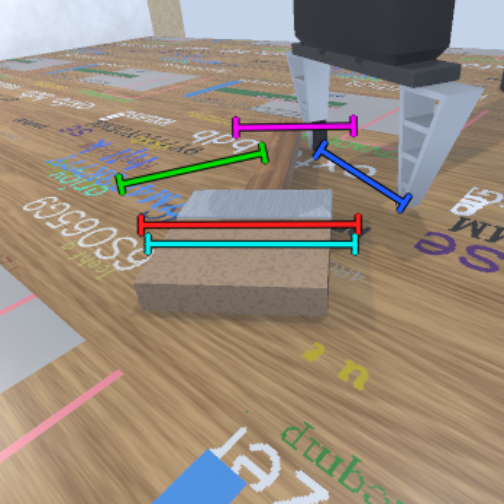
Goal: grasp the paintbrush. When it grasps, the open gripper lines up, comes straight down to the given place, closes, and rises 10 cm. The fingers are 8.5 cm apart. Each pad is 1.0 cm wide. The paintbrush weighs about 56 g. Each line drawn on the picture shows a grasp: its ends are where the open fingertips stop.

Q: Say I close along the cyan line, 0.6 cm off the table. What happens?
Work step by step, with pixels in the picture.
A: Open fingertips: (148, 243) and (355, 244)
Way in: clear.
The fingers overlap it by 0.6 cm from their tips.
Width at the pads: 6.5 cm
Once gripped, the pads press on it head-on.
Weight: about 56 g
Center of mass: (262, 205), 3.3 cm horizontally from the middle of where it's gripped
The pads can hold that.
Answer: It's held firmly, and lifts cleanly.
